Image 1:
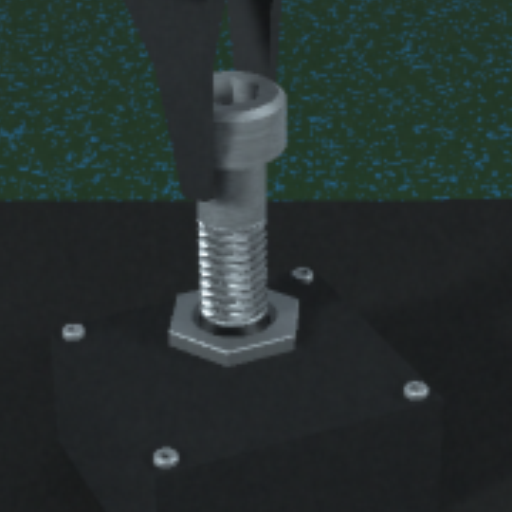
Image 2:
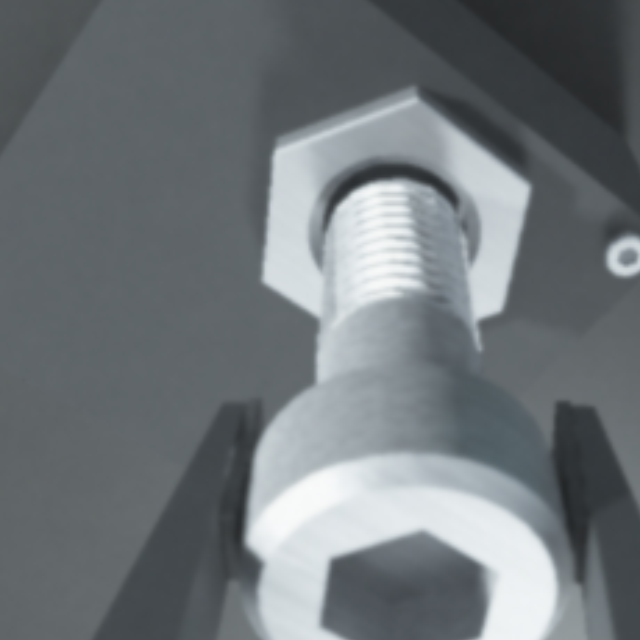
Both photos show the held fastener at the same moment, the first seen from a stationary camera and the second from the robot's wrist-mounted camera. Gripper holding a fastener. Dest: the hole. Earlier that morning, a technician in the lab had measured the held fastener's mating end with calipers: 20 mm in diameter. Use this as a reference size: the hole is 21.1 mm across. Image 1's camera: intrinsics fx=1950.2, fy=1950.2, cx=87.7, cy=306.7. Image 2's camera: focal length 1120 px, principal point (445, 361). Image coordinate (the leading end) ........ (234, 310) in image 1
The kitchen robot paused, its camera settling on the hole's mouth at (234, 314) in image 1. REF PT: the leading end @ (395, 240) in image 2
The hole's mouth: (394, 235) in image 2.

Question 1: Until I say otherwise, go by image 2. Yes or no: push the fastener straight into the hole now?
Yes. It's lined up and straight, so push it straight in.
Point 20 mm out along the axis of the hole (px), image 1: (233, 255)
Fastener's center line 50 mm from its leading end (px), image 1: (230, 157)
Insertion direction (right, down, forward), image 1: [0.06, 0.86, 0.51]
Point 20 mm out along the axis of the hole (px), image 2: (397, 308)
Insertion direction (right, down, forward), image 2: [-0.05, -0.56, 0.83]
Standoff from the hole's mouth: 0.14 cm
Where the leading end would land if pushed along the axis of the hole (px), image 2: (395, 235)
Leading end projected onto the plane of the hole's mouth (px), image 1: (234, 314)
